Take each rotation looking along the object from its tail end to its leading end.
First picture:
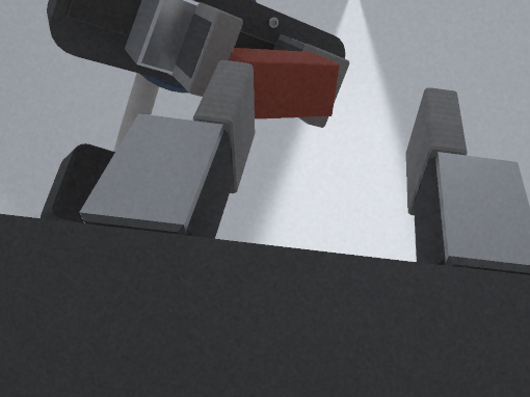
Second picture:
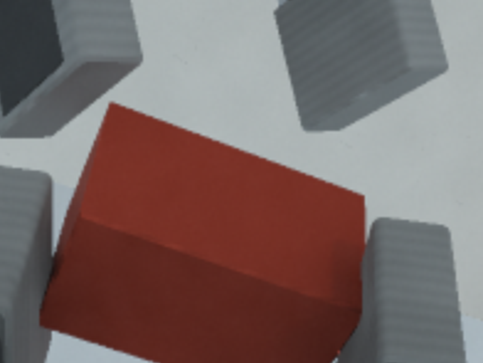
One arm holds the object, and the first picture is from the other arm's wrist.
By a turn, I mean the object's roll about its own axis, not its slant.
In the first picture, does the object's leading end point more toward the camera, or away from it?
Toward
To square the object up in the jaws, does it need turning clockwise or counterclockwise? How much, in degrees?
Counterclockwise, 15°
